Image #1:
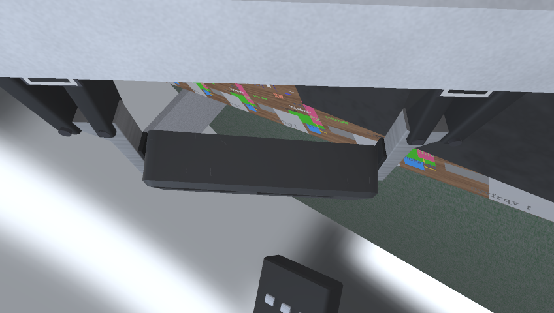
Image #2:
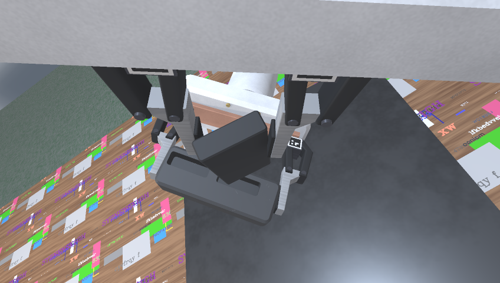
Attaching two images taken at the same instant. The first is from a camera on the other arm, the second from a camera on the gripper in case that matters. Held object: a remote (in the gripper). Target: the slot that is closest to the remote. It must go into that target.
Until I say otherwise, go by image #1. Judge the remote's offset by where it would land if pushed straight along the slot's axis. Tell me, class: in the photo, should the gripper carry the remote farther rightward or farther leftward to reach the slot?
It should carry it farther leftward.
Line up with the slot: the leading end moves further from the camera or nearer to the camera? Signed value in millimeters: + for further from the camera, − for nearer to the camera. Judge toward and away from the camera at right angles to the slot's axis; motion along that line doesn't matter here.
4.1
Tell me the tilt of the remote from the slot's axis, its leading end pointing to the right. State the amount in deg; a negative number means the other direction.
9
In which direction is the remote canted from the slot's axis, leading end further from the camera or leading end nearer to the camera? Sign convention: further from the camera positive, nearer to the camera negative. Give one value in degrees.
-8
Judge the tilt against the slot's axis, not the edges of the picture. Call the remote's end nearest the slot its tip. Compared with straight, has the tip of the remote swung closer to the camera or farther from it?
closer
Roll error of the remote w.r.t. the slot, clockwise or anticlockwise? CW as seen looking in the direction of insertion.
anticlockwise
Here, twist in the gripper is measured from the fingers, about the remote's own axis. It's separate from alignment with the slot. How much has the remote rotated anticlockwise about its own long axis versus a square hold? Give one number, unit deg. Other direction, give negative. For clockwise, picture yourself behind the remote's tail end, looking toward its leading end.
28
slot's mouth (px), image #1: x=296, y=195
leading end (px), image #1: x=301, y=269
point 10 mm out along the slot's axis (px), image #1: x=295, y=215
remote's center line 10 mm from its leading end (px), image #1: x=297, y=290
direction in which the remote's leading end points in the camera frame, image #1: [0.19, -0.98, 0.02]
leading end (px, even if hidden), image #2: x=246, y=167
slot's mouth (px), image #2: x=238, y=182
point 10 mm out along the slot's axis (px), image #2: x=239, y=179
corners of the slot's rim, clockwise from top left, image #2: x=220, y=168, x=261, y=182, x=256, y=196, x=215, y=181
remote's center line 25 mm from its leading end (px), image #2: x=242, y=160
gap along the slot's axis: 33.7 mm
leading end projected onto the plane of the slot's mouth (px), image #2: x=243, y=178
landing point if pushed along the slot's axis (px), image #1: x=304, y=195
